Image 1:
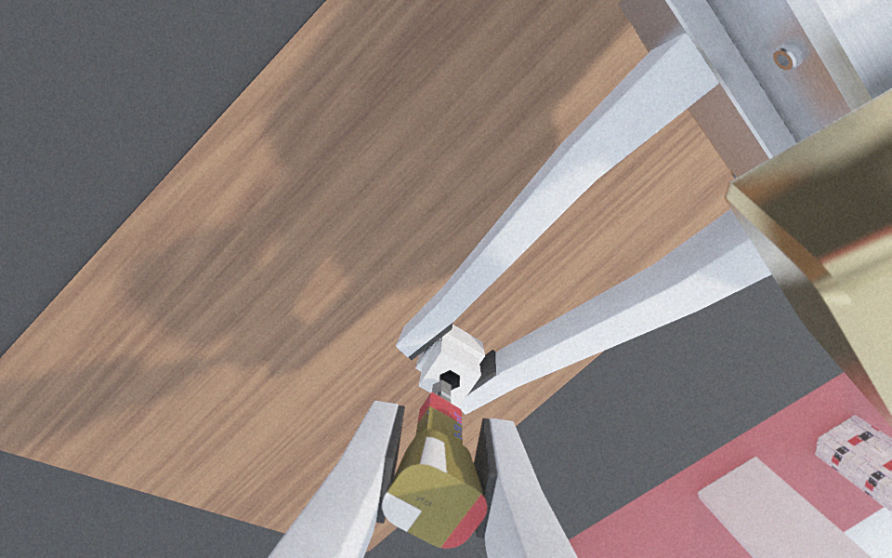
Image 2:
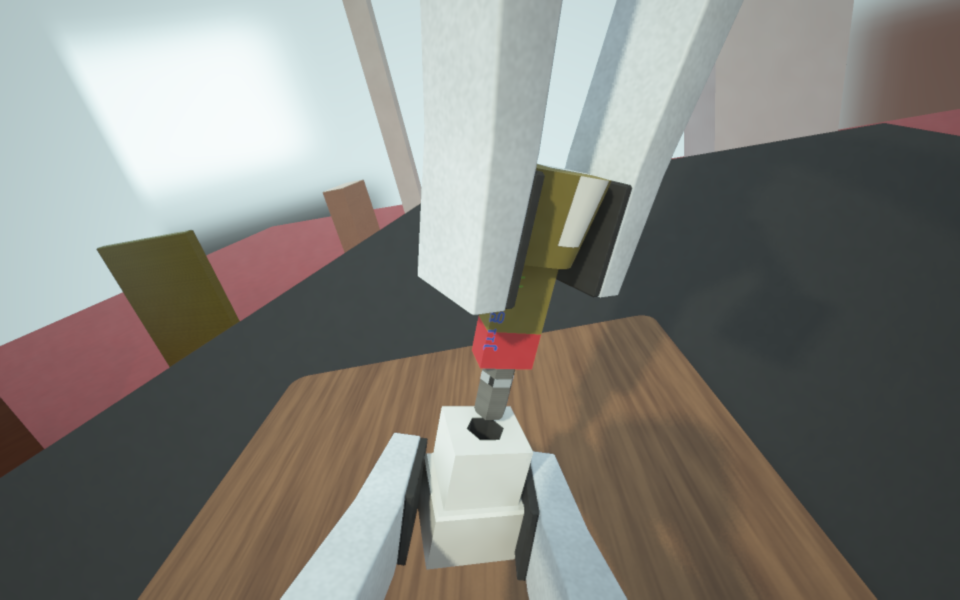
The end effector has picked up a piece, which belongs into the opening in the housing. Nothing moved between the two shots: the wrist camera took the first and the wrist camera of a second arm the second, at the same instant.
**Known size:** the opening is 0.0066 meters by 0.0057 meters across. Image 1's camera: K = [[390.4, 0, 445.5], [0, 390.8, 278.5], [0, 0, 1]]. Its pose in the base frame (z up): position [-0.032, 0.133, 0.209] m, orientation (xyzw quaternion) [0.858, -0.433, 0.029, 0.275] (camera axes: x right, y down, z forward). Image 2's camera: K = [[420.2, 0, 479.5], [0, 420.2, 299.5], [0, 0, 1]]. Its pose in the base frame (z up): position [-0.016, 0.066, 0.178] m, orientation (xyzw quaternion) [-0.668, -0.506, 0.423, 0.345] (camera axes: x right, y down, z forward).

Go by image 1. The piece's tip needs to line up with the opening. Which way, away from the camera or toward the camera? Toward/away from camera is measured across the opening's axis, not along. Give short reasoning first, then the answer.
Image 1: tip at (441, 388), opening at (449, 380)
Image 2: tip at (489, 412), opening at (485, 428)
Let g be the gap along the axis, d the offset away from image 1's camera, and s the offset to the right in image 1
s ≈ -2.1 mm
In image 1 it looks 2.1 mm out along the axis: 0.46 g + 0.89 d + 0.02 s = 2.1
In image 2 it looks 2.9 mm out along the axis: 0.79 g + 0.37 d - 0.49 s = 2.9
Solving: g = 1.6 mm, d = 1.6 mm
Answer: Toward
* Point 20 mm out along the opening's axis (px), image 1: (448, 421)
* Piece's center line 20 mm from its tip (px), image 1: (439, 430)
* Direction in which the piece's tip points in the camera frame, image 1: [0.02, -0.22, 0.97]
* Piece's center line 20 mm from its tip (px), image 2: (512, 310)
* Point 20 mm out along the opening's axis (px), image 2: (509, 325)
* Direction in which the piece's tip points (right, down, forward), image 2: [-0.18, 0.92, 0.36]
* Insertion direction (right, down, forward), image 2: [-0.18, 0.92, 0.36]
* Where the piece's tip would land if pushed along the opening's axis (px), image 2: (487, 419)
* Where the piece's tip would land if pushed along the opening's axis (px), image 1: (442, 385)
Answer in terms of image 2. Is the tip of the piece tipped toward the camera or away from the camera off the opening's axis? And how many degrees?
0 degrees
